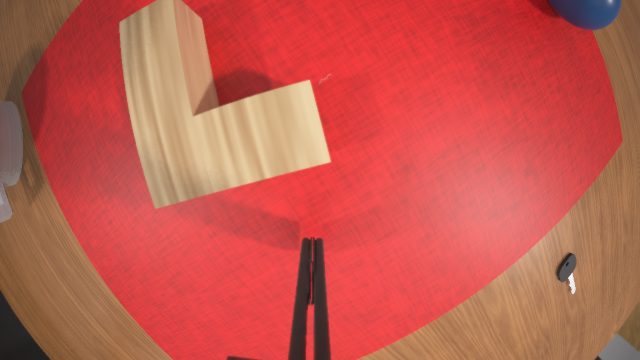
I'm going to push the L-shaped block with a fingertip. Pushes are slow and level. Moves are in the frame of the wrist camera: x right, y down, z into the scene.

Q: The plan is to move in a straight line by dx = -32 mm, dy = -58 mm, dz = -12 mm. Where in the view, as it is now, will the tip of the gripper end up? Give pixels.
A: (233, 114)

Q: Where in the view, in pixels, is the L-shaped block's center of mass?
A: (203, 110)

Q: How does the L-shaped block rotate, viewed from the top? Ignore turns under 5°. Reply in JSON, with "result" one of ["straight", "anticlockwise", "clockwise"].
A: {"result": "anticlockwise"}
